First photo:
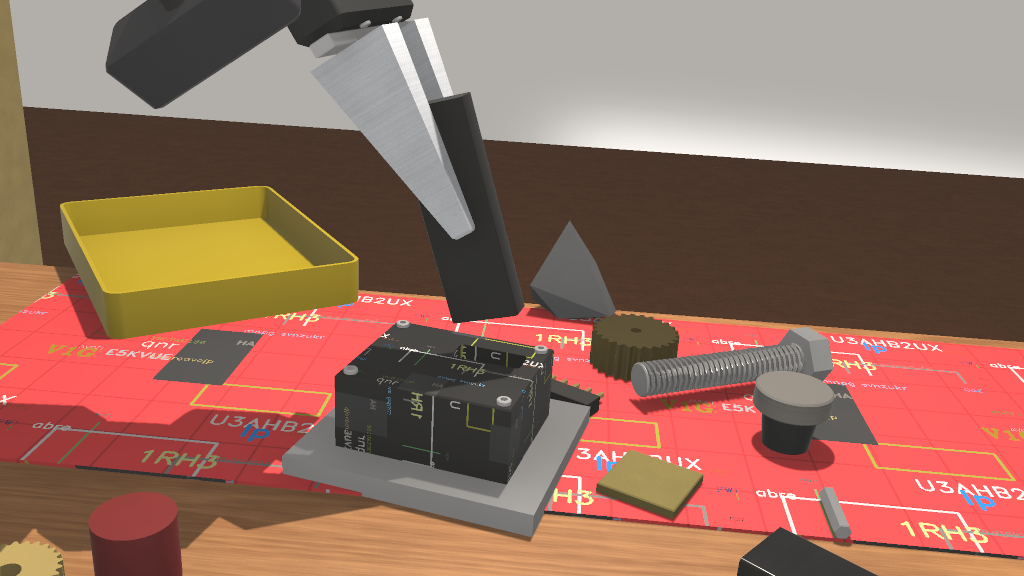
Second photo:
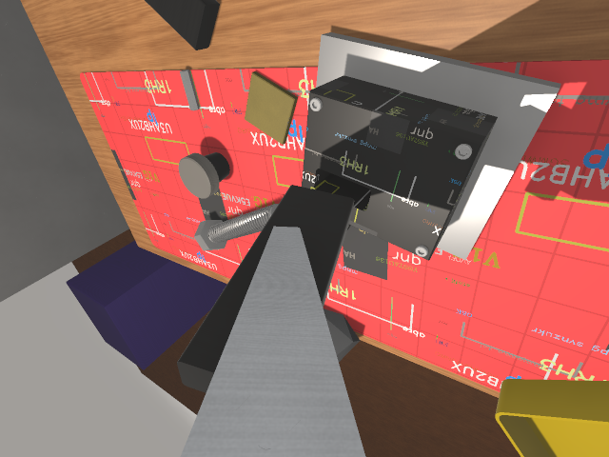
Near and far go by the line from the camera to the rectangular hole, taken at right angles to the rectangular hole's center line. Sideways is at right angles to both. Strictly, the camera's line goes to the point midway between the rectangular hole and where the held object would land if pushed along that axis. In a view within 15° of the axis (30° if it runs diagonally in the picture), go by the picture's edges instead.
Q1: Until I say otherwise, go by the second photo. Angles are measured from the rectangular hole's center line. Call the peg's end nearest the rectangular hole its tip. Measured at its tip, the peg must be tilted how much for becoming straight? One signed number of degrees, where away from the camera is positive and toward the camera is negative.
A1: -11°
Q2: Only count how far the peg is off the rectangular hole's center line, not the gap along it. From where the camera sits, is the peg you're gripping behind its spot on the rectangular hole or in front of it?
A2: In front
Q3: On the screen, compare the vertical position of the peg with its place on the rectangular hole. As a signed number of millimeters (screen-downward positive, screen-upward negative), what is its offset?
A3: -2.2 mm
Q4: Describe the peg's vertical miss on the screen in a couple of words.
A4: Too far up
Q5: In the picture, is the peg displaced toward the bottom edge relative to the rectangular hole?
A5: No
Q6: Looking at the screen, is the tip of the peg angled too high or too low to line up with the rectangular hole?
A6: Too high
